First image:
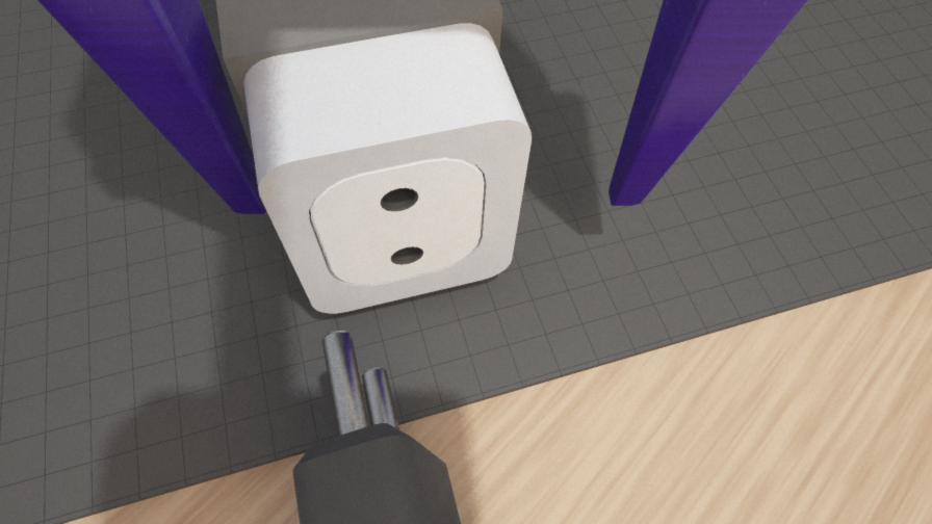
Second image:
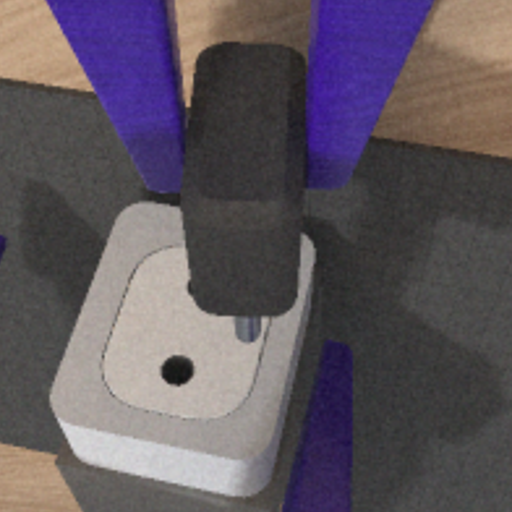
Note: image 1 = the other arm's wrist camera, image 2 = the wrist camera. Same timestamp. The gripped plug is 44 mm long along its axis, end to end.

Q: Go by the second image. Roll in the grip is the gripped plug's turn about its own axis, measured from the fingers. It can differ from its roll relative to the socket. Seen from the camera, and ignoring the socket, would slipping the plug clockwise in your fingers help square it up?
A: No
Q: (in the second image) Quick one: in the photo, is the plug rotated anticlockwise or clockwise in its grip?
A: It's rotated clockwise in its grip.
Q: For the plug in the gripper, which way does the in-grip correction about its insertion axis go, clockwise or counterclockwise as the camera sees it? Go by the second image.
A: counterclockwise
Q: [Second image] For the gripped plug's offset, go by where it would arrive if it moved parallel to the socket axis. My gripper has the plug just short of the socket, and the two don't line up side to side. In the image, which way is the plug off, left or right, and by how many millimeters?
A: Right, 12 mm
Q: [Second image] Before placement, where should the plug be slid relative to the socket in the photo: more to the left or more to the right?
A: It should be slid more to the left.
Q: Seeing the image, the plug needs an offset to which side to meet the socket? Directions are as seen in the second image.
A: The left
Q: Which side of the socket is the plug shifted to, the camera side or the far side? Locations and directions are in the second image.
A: The camera side, 4 mm.
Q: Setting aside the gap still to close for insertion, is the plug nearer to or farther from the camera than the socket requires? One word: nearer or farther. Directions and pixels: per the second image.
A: nearer
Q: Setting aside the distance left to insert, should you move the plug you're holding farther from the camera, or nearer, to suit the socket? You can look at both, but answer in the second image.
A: Farther
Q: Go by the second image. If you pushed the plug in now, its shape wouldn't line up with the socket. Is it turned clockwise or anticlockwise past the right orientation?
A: It's turned anticlockwise past it.
